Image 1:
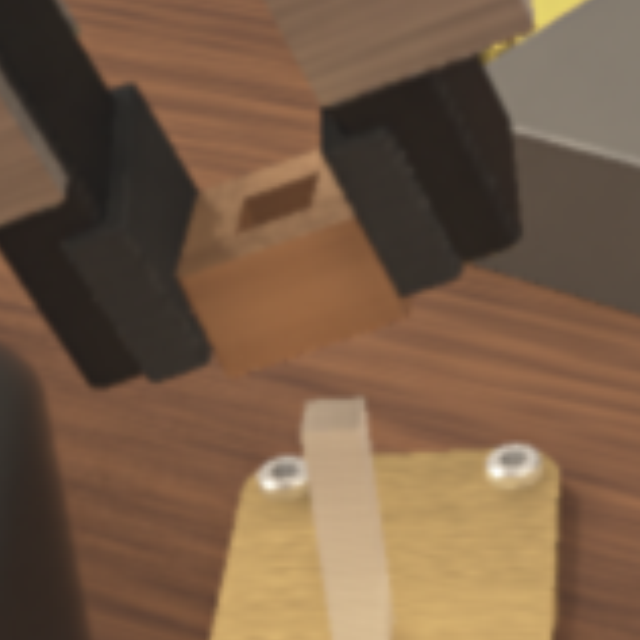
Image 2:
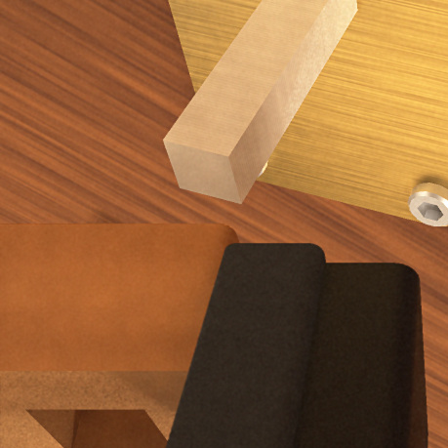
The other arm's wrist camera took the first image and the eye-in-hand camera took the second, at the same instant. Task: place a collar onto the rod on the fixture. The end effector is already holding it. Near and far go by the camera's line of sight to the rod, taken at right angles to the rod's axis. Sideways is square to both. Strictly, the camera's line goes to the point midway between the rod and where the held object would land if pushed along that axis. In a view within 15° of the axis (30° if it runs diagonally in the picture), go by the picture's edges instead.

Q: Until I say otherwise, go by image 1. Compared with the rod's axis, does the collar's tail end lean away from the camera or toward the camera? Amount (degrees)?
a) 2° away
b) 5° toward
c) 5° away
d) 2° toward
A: c
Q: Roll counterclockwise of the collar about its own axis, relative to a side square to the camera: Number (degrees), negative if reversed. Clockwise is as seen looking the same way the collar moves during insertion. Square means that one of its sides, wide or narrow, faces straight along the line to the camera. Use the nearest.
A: -16
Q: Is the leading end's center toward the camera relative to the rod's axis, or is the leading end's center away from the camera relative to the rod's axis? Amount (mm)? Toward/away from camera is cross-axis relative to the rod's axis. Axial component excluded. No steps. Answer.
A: 3 mm away
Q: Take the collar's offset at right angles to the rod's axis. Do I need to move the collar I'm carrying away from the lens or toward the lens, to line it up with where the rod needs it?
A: I need to move it toward the lens.
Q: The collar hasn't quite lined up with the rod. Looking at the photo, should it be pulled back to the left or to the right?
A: It should be pulled back to the left.
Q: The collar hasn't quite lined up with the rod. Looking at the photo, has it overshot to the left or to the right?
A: It has overshot to the right.
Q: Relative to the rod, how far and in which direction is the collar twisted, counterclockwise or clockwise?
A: It's twisted 2° counterclockwise.
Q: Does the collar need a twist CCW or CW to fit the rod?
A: It needs a 2° twist CW.
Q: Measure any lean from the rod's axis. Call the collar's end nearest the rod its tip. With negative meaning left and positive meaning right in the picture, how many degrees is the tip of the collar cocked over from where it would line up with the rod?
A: 16°
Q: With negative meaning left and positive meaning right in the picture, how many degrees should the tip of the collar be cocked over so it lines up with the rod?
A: -16°
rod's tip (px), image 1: (332, 415)
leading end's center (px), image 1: (326, 303)
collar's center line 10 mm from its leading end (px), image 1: (287, 223)
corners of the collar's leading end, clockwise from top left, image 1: (247, 289), (421, 228), (410, 318), (226, 381)
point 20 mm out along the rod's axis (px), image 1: (309, 252)
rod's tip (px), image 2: (203, 173)
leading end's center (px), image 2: (138, 295)
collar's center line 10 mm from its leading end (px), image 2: (113, 402)
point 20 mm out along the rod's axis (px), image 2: (84, 355)
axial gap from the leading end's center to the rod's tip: 12 mm
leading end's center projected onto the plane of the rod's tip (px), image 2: (204, 192)
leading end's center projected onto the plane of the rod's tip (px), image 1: (339, 400)
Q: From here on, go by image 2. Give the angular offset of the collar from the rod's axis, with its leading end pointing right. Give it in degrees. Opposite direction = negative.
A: -16
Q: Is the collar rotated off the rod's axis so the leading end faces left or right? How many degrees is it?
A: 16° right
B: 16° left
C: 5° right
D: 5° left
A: B
